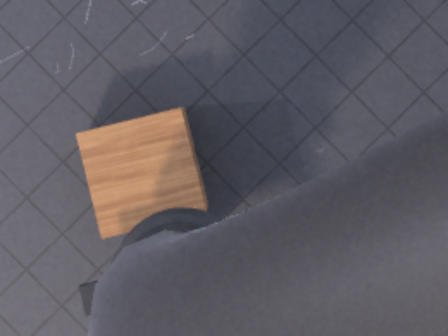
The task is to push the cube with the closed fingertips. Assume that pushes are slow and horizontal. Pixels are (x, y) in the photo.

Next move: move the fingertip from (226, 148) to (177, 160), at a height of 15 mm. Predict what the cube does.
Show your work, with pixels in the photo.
In the photo, it goes mostly left.
The center of mass is at (144, 169).
The push's line passes through the center of mass.
Pushing left, through the center of mass, slides it with almost no turn.
Answer: It slides along with almost no turn.
